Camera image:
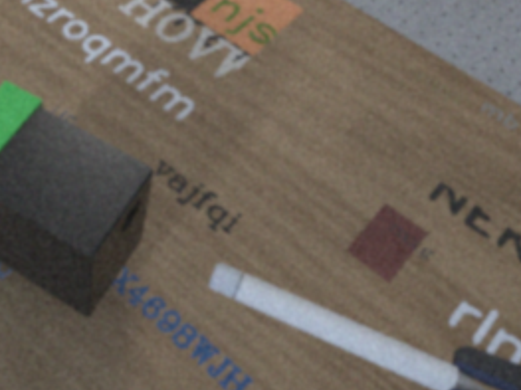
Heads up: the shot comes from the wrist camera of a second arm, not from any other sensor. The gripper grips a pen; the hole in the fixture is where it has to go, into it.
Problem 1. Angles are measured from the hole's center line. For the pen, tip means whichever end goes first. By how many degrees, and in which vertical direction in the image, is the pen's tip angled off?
6° down
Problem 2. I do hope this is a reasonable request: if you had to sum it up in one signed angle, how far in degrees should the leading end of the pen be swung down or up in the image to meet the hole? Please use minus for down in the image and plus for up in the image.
+6°
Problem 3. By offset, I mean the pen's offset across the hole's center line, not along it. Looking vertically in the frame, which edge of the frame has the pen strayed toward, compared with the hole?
The bottom edge
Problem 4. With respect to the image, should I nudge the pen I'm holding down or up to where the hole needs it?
up
